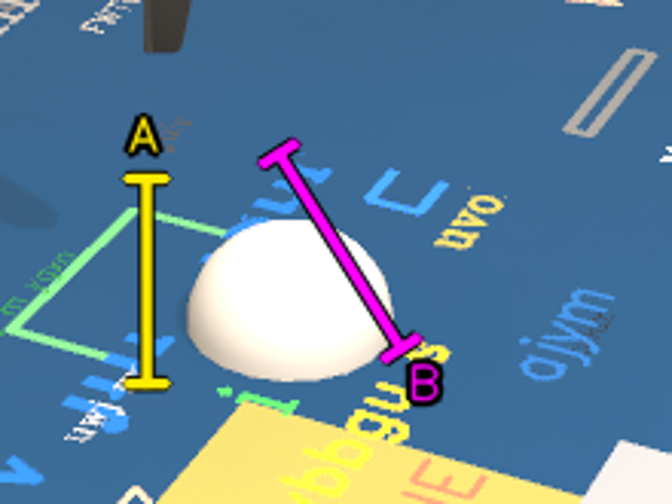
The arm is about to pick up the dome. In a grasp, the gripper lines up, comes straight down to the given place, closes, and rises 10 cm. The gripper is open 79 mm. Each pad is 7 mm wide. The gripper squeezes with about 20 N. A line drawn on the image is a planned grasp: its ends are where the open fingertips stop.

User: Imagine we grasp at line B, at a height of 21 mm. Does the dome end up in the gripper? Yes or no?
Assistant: No
